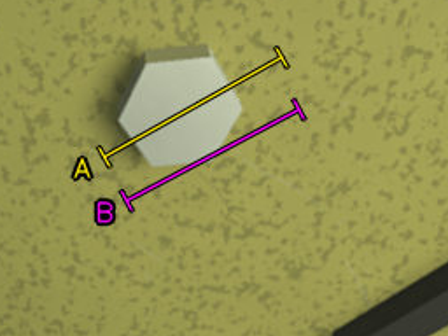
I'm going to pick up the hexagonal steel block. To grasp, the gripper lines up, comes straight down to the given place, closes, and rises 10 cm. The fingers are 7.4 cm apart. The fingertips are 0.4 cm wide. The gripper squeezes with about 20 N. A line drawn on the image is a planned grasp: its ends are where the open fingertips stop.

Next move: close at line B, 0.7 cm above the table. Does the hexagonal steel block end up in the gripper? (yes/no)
no
